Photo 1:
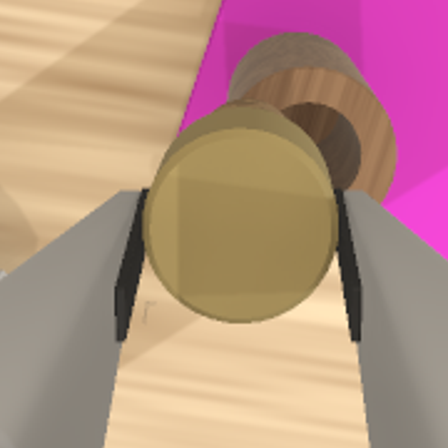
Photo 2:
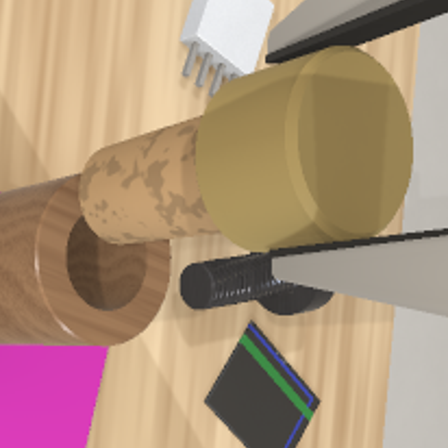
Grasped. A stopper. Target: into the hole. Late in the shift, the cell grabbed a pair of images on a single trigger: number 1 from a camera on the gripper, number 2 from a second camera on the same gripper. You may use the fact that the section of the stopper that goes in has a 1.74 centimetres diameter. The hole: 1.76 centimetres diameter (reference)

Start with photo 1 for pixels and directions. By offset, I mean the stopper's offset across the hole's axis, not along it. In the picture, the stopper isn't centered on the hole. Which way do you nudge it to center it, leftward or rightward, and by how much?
Rightward, 10.4 mm
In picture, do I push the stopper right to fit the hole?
Yes
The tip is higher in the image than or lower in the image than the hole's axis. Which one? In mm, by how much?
Higher, 1.5 mm
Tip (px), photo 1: (246, 147)
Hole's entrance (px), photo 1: (308, 154)
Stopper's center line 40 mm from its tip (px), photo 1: (241, 218)
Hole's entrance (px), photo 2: (107, 258)
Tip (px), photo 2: (117, 195)
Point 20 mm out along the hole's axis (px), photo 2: (196, 248)
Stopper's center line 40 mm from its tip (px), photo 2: (327, 149)
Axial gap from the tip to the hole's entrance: 1.2 mm
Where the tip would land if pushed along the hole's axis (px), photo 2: (112, 196)
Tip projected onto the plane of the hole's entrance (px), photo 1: (246, 145)
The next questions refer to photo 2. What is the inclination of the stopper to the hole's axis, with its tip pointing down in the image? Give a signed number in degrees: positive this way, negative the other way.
0.6
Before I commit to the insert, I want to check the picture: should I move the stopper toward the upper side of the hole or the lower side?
Move it toward the lower side in the picture.
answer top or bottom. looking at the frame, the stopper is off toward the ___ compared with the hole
top
